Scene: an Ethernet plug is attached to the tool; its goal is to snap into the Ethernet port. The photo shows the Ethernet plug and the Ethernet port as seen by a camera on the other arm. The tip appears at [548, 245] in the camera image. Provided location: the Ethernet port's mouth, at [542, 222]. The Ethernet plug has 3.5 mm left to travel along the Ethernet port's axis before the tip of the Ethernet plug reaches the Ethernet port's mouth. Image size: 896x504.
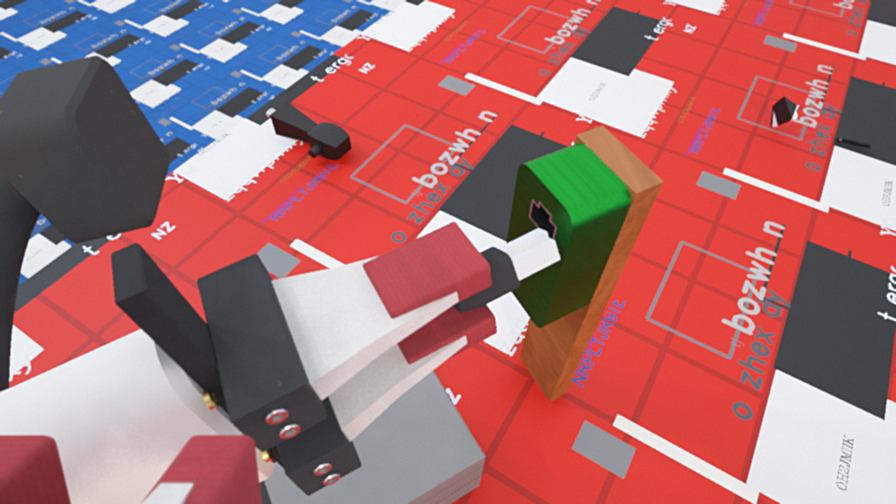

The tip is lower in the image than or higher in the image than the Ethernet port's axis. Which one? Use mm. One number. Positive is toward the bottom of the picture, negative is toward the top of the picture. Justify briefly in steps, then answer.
Tip at [548, 245], Ethernet port at [542, 222]
Gap along the axis ≈ 3.5 mm
Pushed straight in, it lands at [557, 241]
Its miss has a component of 23.6 px toward the bottom of the picture
Scale that way ≈ 3.16 px/mm
Offset = 23.6 / 3.16 = 7.5 mm
=> 7.5
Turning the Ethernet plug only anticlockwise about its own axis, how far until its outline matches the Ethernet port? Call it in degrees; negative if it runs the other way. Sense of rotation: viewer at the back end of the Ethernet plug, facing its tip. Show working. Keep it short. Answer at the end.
Across its tip, its midline runs from [544, 232] to [551, 257]
Matched to the Ethernet port, that would run from [549, 236] to [546, 253]
So it's rolled about 36° anticlockwise
=> -36
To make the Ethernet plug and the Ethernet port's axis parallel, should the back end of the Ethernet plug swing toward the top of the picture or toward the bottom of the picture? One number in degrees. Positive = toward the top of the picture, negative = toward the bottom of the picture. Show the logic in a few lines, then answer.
Tip at [548, 245]
20 mm back along its center line: [492, 273]
If it were straight, that would be at [492, 269]
The difference has a component of 3.6 px toward the bottom of the picture
At about 3.33 px/mm, that's 3.6 / 3.33 = 1.1 mm
Its back end leans asin(1.1 / 20) = 3° that way, so its tip points toward the top of the picture
=> 3
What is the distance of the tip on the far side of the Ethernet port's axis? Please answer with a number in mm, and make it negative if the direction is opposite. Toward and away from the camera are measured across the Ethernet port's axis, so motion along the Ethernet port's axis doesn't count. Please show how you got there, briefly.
Tip at [548, 245], Ethernet port at [542, 222]
Gap along the axis ≈ 3.5 mm
Pushed straight in, it lands at [557, 241]
Its miss has a component of 6.0 px nearer to the camera
Scale that way ≈ 1.51 px/mm
Offset = 6.0 / 1.51 = 4.0 mm
=> -4.0
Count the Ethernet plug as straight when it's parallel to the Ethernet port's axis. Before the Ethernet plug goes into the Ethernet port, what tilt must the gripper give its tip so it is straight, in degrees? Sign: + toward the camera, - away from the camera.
-5°
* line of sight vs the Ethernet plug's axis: 68 degrees
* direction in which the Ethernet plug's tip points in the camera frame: [0.88, -0.42, 0.22]
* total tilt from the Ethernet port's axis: 6 degrees
